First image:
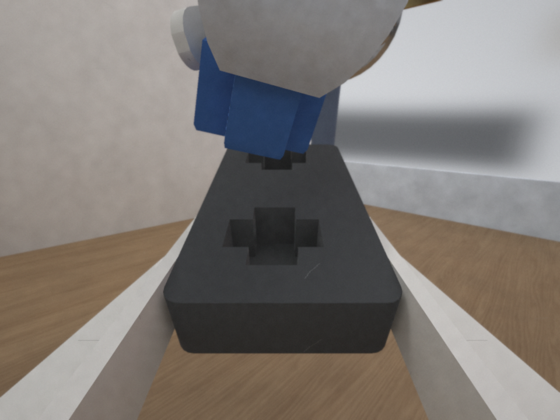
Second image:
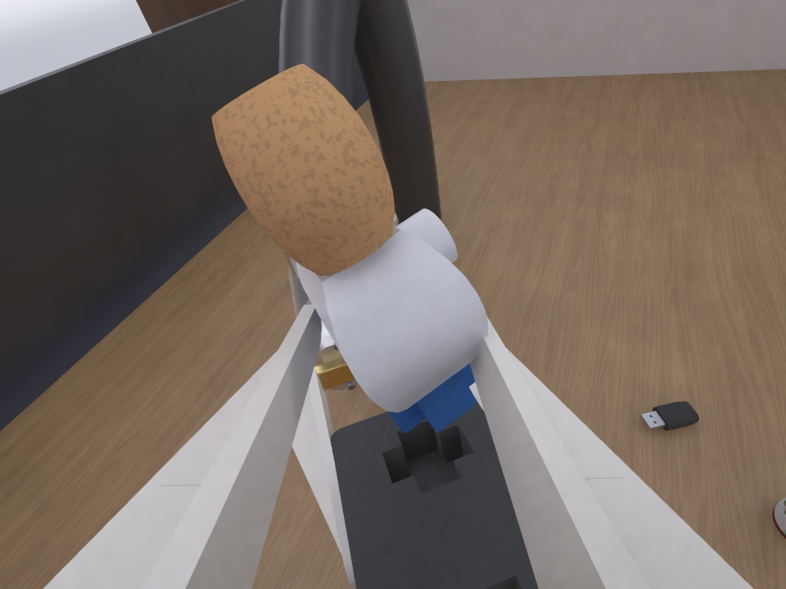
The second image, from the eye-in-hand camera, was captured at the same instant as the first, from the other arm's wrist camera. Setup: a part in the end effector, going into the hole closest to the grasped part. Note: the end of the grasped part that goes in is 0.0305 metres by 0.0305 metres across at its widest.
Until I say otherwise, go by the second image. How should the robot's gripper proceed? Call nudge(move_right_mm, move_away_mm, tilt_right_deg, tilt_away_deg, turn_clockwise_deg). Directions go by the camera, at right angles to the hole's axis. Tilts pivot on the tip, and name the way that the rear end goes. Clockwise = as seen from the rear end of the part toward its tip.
nudge(-7.2, 5.4, 15, 2, 7)
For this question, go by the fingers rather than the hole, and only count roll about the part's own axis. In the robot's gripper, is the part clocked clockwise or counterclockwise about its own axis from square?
Counterclockwise
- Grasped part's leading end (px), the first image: (251, 133)
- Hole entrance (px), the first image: (273, 232)
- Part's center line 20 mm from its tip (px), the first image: (268, 56)
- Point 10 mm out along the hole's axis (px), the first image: (273, 205)
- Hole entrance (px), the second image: (426, 452)
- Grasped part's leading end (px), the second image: (435, 393)
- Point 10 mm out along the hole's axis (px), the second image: (422, 432)
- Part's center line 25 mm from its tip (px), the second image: (400, 335)
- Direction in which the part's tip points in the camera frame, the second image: [0.45, 0.77, 0.45]
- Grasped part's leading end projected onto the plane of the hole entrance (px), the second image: (449, 459)
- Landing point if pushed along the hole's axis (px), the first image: (256, 220)
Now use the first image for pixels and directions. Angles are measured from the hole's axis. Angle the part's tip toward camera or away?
toward
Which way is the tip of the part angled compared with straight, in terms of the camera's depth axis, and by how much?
Away from the camera, 2°
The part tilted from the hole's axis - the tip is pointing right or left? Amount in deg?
15° left
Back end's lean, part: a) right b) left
a
